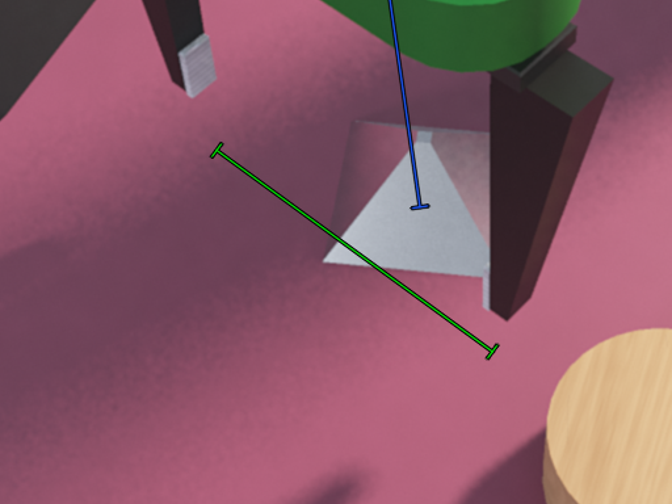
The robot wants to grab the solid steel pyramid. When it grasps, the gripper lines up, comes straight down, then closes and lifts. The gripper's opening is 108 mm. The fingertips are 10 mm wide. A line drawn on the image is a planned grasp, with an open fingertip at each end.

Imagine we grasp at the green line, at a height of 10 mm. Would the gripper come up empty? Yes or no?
Yes
